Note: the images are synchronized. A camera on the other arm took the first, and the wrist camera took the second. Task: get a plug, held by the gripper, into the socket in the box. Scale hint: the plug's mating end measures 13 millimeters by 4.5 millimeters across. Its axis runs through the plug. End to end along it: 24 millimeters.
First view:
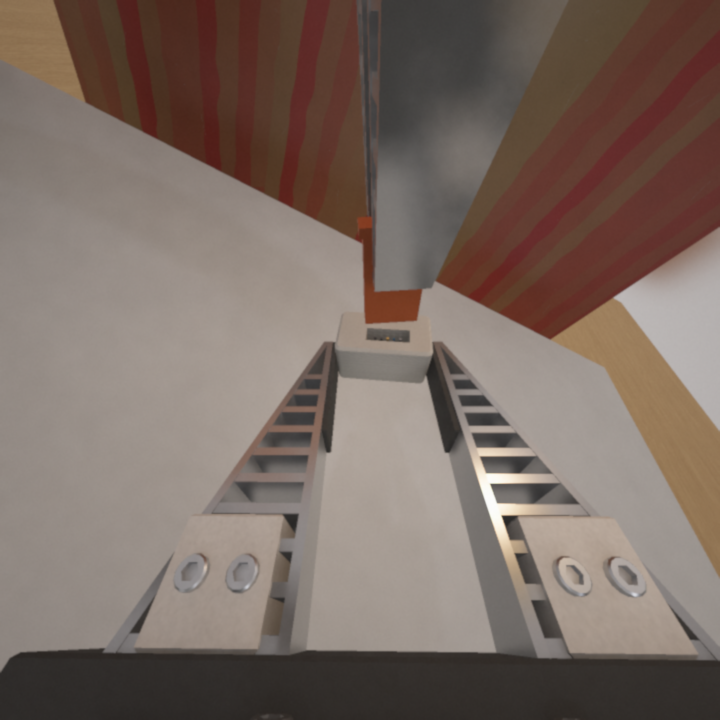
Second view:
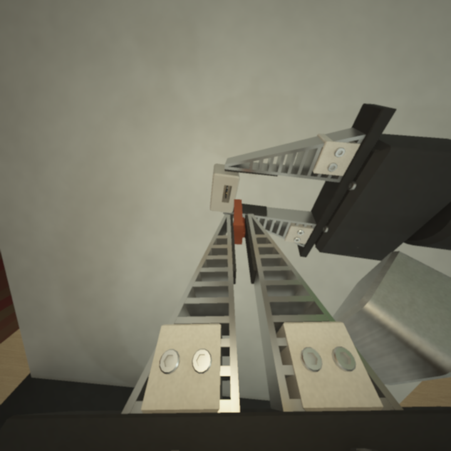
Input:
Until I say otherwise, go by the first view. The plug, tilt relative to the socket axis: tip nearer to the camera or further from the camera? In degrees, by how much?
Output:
nearer, 2.9°
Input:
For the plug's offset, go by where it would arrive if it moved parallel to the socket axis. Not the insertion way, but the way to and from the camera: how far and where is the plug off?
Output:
7 mm too close to the camera
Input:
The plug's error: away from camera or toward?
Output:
Toward the camera.
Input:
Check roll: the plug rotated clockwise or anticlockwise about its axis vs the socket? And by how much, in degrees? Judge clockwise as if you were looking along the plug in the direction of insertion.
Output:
anticlockwise, 9.2°
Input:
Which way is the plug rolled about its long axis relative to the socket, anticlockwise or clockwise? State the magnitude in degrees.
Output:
anticlockwise, 9.2°
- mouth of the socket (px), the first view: [388, 335]
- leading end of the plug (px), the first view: [390, 317]
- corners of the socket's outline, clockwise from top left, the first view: [367, 327], [410, 330], [410, 342], [365, 339]
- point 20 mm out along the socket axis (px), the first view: [392, 281]
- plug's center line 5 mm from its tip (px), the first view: [391, 301]
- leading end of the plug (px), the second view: [237, 207]
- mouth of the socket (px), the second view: [226, 194]
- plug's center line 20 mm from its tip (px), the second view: [237, 230]
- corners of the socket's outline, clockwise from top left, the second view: [224, 185], [232, 186], [228, 203], [221, 202]
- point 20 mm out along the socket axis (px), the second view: [227, 212]
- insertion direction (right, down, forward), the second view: [-0.01, -0.68, 0.73]
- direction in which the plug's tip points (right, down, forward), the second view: [0.04, -0.69, 0.72]
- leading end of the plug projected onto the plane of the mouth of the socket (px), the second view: [236, 195]
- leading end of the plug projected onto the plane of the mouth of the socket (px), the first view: [387, 351]
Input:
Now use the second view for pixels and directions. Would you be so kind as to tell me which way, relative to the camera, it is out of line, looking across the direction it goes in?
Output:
Away from the camera
